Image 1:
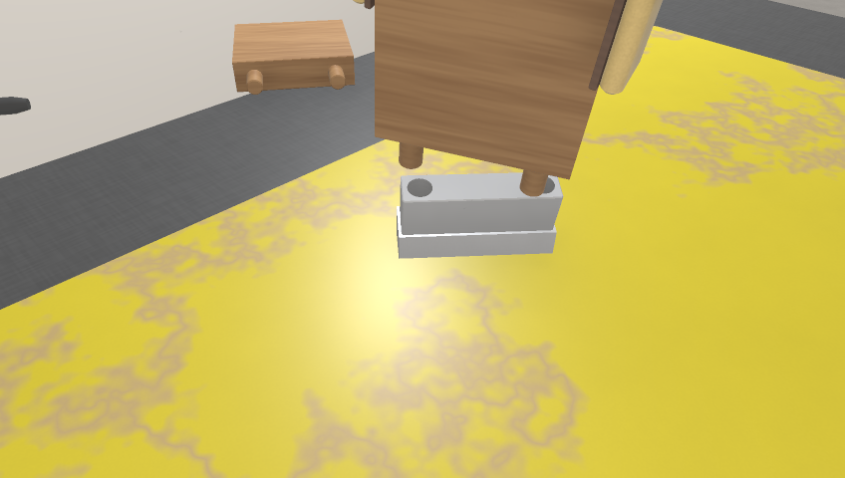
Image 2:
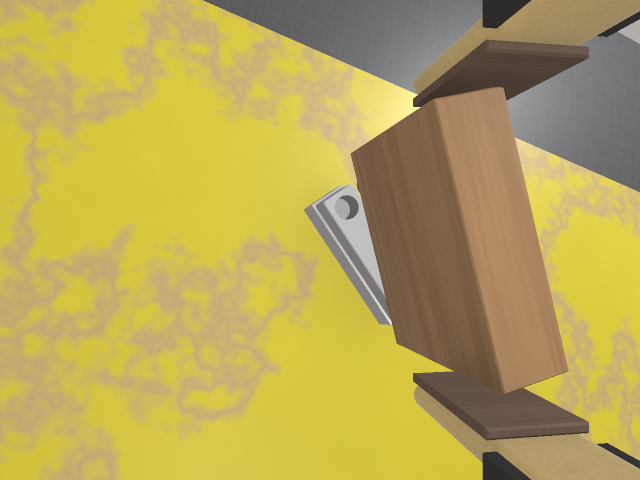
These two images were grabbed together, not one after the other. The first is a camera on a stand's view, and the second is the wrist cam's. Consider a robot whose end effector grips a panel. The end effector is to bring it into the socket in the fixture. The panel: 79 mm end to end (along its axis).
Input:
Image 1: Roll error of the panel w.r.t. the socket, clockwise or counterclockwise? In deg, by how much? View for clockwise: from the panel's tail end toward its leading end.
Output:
20° clockwise

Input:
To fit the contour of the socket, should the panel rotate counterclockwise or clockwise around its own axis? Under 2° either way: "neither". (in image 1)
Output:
counterclockwise

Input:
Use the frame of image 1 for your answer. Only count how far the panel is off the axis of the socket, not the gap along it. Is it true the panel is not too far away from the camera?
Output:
No

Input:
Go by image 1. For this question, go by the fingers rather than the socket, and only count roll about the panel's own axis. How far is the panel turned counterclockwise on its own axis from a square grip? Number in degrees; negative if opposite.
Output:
14

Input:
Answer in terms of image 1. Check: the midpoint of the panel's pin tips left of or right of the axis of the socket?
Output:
left

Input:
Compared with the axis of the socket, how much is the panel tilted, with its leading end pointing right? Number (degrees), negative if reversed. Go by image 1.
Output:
0

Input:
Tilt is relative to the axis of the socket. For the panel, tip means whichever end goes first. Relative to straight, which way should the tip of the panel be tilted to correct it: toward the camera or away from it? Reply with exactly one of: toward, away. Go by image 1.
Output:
away
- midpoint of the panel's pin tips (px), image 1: (470, 175)
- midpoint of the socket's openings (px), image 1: (481, 186)
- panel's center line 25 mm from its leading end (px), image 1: (478, 120)
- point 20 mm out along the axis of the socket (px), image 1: (488, 145)
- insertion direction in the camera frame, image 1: [-0.04, 0.62, 0.78]
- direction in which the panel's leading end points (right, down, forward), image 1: [-0.06, 0.67, 0.74]
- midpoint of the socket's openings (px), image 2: (379, 256)
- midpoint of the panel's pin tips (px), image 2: (381, 243)
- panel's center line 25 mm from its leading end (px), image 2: (407, 242)
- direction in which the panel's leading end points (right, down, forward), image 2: [-0.23, 0.02, 0.97]
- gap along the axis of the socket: 2 mm
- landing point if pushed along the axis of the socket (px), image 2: (379, 243)
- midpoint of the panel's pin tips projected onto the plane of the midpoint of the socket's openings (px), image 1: (469, 180)

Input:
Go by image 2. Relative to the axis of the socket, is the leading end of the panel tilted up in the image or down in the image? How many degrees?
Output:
1° down

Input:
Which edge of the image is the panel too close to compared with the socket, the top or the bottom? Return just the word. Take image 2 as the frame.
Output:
top

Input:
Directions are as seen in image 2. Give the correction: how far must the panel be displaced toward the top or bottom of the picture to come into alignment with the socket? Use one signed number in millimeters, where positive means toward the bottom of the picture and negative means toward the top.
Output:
+5 mm
